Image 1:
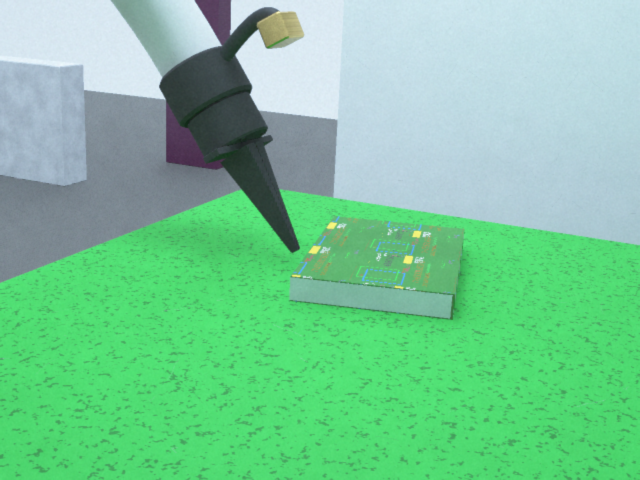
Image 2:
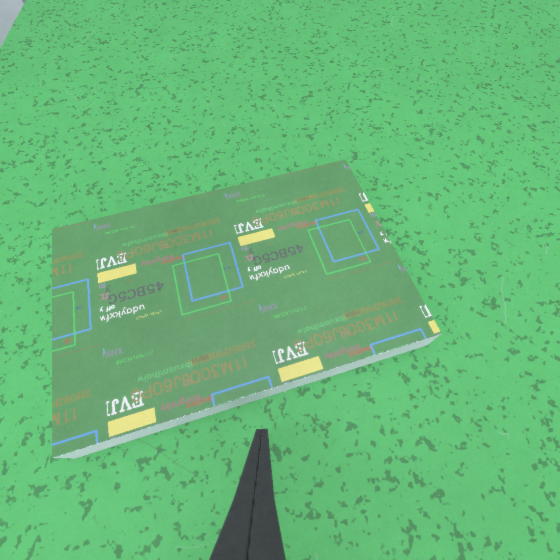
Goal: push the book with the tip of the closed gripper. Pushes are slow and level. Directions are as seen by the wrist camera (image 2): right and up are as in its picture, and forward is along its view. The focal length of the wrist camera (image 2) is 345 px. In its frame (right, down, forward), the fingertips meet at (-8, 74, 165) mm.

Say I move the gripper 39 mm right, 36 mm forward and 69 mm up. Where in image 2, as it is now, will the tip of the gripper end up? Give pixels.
(333, 287)

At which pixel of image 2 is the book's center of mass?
(232, 285)

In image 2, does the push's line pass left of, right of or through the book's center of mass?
Right of it

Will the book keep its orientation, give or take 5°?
No

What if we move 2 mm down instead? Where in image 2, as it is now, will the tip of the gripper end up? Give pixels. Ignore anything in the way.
(262, 438)

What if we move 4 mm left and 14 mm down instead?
(254, 463)
